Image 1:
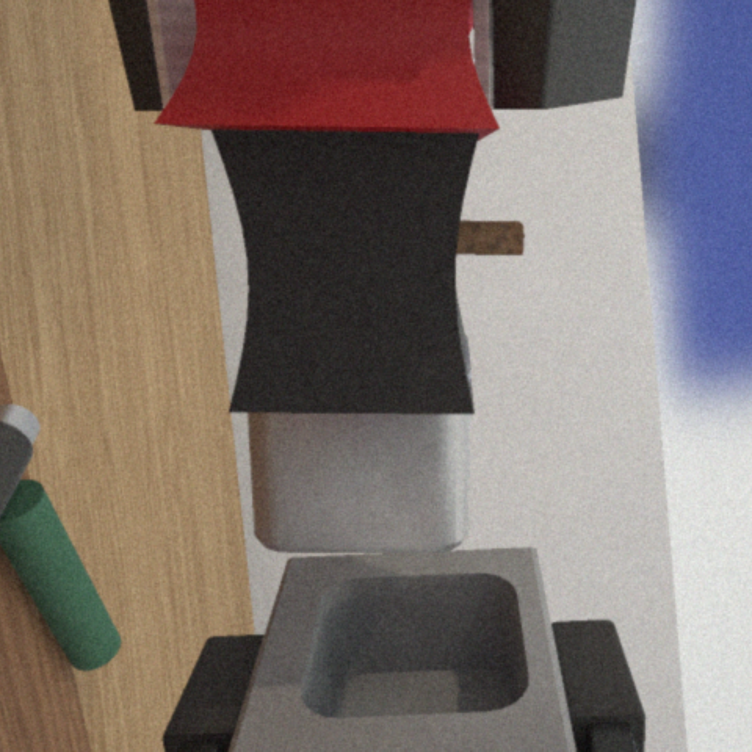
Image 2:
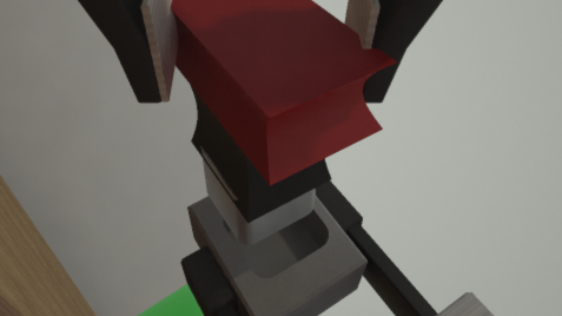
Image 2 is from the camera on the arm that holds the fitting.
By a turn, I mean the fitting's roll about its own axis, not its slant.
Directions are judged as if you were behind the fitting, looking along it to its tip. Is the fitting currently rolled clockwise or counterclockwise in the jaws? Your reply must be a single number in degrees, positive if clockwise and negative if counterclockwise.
-31

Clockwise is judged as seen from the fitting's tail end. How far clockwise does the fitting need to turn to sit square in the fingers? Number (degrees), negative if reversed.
31

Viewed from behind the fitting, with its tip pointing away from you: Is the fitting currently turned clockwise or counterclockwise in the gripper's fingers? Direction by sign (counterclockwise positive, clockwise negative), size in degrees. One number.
31

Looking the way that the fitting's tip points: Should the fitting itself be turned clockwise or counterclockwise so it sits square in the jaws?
clockwise
